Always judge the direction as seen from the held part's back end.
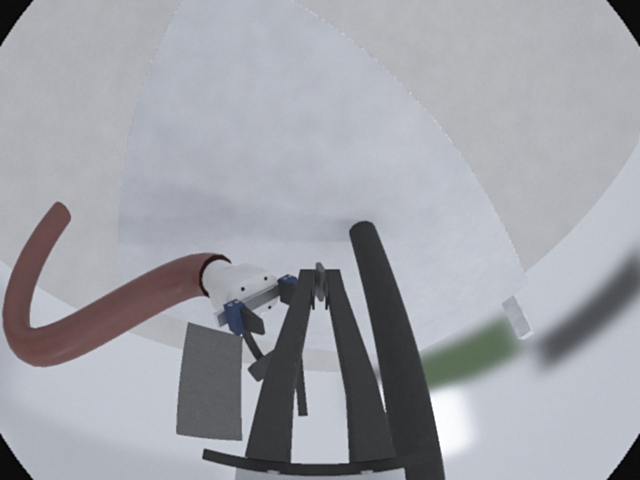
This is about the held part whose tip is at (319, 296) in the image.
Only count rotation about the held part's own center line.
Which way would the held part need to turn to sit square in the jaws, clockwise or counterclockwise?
Clockwise

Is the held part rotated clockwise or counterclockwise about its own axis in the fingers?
Counterclockwise
